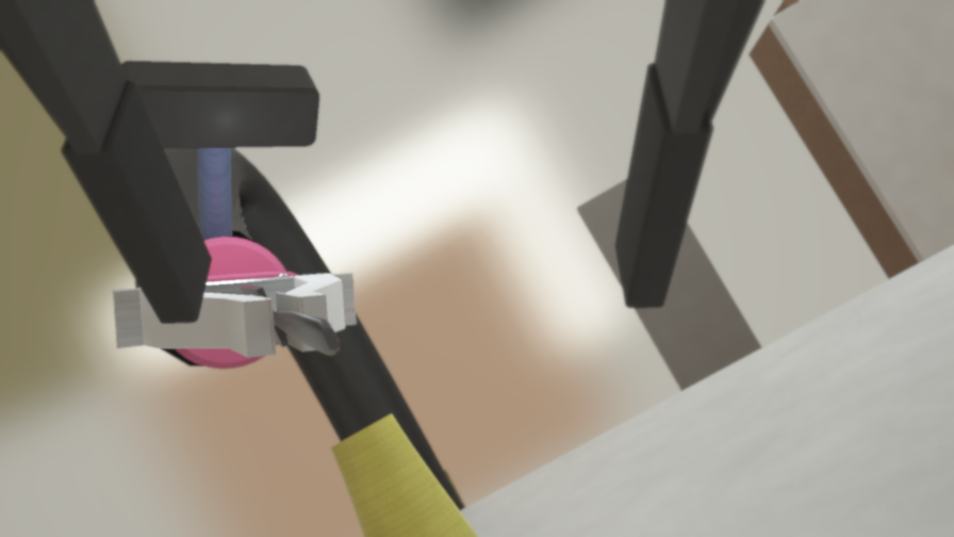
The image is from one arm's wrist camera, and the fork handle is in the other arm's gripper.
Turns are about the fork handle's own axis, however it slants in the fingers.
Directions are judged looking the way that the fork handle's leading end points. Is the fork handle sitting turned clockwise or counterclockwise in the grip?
clockwise
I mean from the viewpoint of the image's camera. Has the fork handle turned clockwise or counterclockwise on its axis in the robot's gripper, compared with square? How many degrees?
counterclockwise, 21°
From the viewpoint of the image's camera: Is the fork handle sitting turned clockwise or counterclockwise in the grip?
counterclockwise
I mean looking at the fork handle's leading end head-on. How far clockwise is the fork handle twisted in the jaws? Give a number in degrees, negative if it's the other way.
-21
